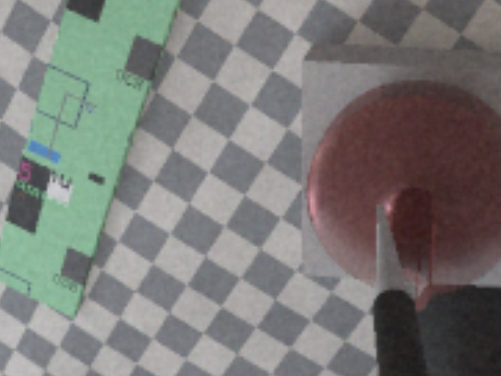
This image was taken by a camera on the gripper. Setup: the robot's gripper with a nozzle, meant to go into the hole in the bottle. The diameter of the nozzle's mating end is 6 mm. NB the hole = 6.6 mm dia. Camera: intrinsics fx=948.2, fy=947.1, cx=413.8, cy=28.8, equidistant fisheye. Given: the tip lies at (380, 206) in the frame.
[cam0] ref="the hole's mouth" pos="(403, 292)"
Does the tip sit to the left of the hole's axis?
yes
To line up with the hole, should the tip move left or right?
right
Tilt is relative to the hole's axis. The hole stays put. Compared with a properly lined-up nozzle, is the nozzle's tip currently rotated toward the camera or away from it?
The tip is rotated 5° away from the camera.
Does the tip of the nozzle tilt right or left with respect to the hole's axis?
left
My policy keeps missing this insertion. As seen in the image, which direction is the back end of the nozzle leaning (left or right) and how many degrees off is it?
Right, 7 degrees
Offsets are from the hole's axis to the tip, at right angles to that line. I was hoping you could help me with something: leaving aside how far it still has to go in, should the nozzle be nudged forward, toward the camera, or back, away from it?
back
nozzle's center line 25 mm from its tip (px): (386, 253)
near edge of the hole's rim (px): (405, 279)
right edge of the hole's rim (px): (417, 294)
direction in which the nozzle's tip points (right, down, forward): [-0.08, -0.17, 0.98]
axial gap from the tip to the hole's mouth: 9 mm
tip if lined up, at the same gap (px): (400, 312)
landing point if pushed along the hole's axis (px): (384, 189)
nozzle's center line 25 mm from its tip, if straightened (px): (368, 261)
